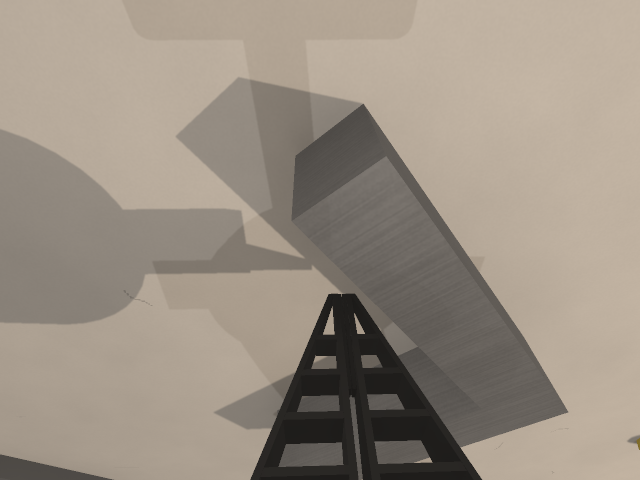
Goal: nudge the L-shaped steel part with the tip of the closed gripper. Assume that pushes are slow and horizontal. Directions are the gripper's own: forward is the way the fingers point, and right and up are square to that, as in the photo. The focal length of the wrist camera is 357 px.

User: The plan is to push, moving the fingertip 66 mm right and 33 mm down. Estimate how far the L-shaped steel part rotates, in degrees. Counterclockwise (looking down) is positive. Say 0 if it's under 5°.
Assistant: -27
